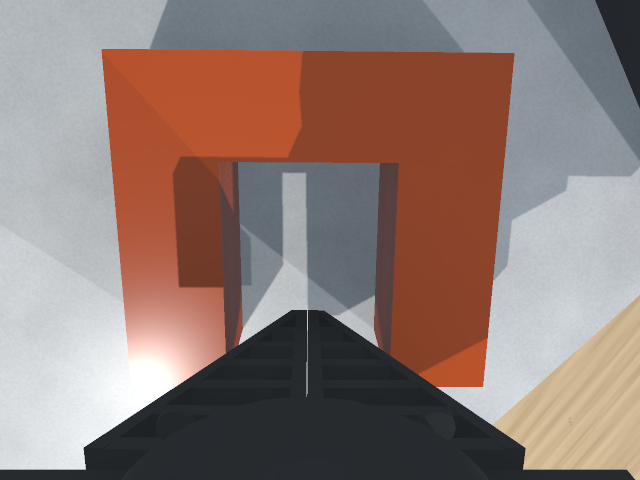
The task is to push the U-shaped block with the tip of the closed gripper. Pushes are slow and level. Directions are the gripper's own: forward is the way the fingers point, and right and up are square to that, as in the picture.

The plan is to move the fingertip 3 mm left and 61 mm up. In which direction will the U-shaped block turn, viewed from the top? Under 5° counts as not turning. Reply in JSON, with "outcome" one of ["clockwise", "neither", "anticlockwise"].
{"outcome": "neither"}

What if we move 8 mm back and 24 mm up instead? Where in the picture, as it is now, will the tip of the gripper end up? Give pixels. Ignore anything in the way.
(308, 256)

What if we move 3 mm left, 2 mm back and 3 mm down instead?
(294, 346)

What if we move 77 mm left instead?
(22, 331)

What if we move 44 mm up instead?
(308, 171)
